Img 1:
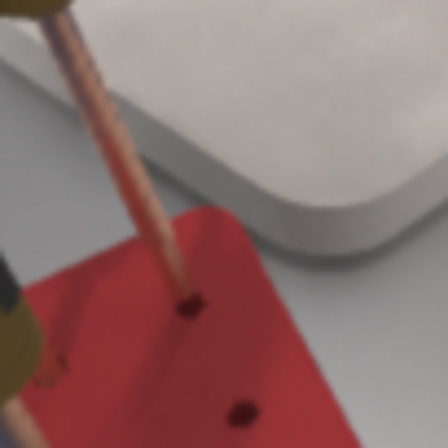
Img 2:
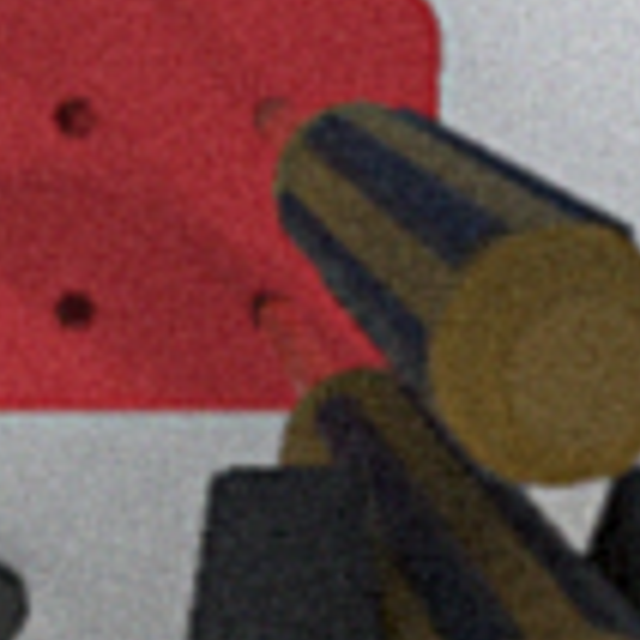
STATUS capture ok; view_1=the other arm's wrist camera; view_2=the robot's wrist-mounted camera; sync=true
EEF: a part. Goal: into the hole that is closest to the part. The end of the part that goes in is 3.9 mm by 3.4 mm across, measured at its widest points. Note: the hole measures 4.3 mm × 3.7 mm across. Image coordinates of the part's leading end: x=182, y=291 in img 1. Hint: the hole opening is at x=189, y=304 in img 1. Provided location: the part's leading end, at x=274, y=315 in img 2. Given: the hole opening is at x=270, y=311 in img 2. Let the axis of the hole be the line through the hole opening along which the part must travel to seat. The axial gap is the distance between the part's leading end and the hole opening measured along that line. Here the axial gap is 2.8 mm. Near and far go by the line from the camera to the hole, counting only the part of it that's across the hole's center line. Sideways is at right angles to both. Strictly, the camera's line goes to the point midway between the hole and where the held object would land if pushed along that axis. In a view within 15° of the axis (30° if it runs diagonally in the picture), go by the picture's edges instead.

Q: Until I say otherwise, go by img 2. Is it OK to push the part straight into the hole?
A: Yes. It's lined up and straight, so slide it straight in.
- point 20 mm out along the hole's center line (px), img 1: x=139, y=197
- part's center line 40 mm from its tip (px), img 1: x=71, y=53
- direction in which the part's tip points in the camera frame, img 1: [0.19, 0.70, 0.69]
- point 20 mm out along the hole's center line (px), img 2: x=300, y=355
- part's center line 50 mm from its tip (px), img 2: x=364, y=449
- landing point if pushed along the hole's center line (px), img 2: x=270, y=309
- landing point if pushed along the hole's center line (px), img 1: x=189, y=305
